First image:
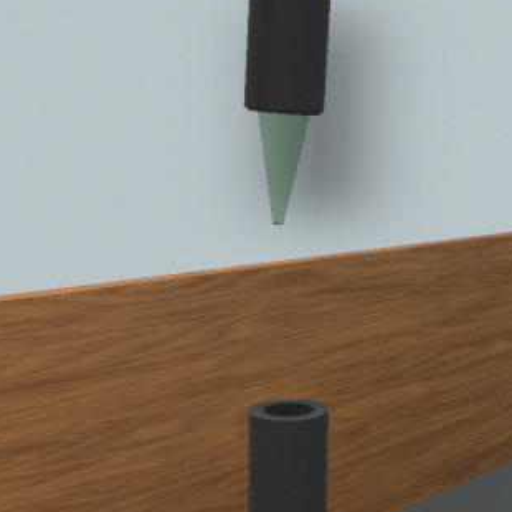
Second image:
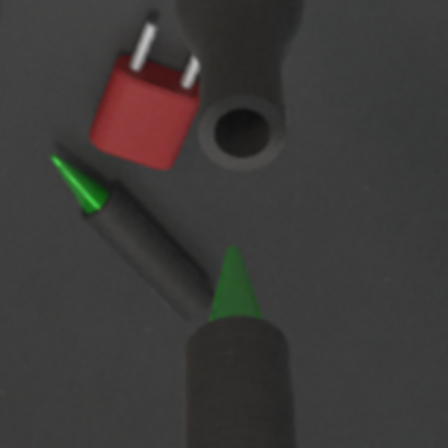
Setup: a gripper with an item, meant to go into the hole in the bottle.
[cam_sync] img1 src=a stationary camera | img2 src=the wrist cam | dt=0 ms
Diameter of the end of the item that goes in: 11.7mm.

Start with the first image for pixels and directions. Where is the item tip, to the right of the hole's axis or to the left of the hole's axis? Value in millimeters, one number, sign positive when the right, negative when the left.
-2.9
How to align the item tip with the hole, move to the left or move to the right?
Right
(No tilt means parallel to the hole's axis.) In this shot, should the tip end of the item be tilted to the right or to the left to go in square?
It should be tilted to the right.
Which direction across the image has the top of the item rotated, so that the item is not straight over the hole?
Right
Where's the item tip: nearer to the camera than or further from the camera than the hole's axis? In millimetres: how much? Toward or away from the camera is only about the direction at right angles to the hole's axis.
Further, 1.4 mm
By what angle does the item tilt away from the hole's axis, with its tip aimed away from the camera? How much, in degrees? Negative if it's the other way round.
2.6
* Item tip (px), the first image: (278, 223)
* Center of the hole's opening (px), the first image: (288, 409)
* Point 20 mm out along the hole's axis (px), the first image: (289, 326)
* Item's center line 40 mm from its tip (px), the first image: (287, 49)
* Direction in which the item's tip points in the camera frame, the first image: [-0.08, 0.99, 0.15]
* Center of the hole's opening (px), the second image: (242, 133)
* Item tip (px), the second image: (233, 251)
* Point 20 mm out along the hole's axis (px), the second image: (243, 188)
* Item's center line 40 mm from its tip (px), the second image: (239, 411)
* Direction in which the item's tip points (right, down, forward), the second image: [-0.03, -0.72, 0.69]
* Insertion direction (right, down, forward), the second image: [-0.01, -0.68, 0.74]
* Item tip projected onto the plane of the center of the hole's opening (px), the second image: (232, 123)
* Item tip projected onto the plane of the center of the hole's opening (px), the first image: (276, 408)
